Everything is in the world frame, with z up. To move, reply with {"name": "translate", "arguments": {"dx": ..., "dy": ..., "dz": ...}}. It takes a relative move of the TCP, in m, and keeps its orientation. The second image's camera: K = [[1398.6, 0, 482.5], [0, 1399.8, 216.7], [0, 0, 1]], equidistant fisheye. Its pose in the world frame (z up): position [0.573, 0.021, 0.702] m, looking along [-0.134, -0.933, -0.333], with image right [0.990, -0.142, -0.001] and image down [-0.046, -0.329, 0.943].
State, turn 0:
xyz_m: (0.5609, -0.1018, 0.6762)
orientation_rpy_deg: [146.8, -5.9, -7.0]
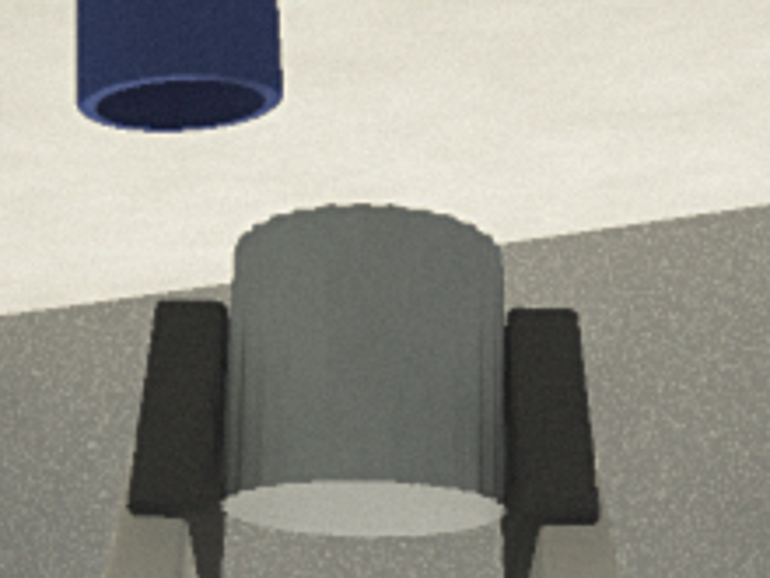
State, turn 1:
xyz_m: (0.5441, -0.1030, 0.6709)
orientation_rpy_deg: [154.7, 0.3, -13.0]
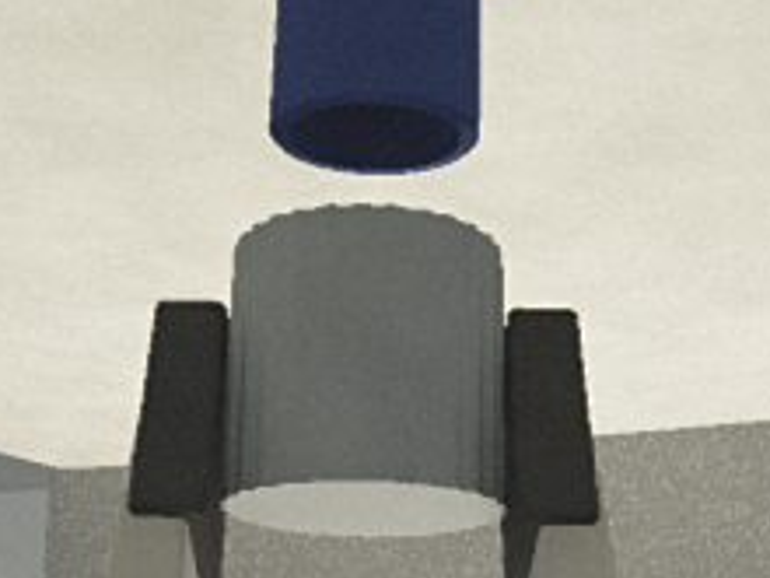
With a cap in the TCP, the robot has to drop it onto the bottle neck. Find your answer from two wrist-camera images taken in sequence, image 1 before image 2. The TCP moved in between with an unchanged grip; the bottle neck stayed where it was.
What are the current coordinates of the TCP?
(0.5441, -0.1030, 0.6709)
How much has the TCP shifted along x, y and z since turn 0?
(-0.0168, -0.0012, -0.0053)
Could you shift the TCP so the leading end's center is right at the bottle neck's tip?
{"name": "translate", "arguments": {"dx": 0.0011, "dy": 0.0037, "dz": -0.0105}}
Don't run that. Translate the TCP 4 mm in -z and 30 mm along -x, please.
{"name": "translate", "arguments": {"dx": -0.0300, "dy": 0.0000, "dz": -0.0040}}
